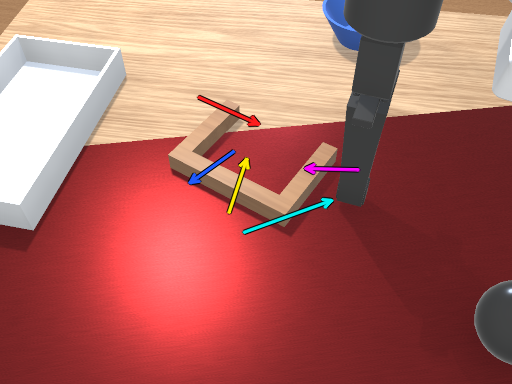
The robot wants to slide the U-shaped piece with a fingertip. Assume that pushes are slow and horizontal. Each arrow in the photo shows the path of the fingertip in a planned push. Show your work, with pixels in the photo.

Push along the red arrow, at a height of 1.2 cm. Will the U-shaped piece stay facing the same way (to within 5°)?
Center of mass: (245, 166)
Path: (199, 97) to (258, 124)
Looking along the push, its line passes 5.0 cm left of the center of mass.
Pushing on the left turns it clockwise.
Answer: No.
